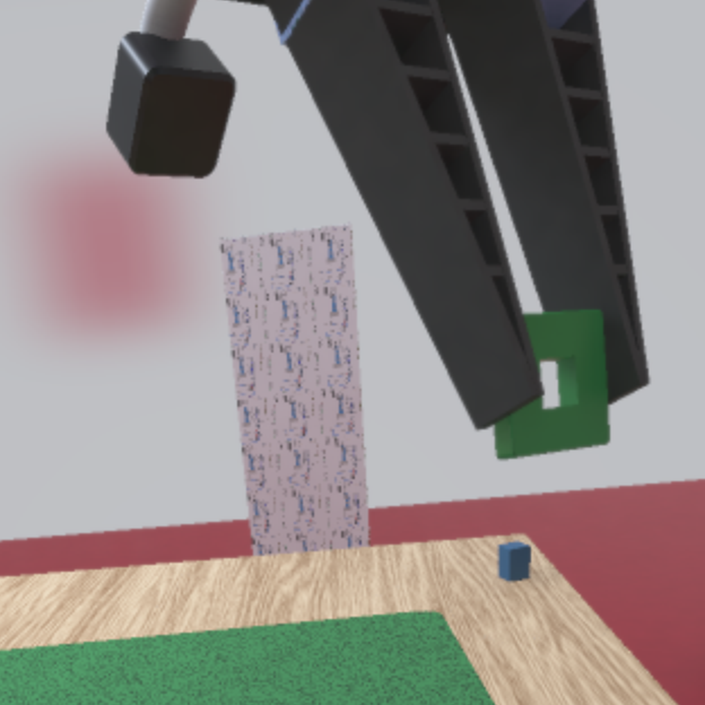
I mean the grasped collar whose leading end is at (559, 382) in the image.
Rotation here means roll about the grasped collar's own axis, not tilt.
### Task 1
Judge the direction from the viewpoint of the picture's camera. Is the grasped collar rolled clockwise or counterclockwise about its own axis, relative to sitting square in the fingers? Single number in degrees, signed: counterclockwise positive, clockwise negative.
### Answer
0

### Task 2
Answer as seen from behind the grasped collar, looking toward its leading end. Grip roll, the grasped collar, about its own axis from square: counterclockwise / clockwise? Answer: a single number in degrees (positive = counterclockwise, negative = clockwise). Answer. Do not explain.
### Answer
0

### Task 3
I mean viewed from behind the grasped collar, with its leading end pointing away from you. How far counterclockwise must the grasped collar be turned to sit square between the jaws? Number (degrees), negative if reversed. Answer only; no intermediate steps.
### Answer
0
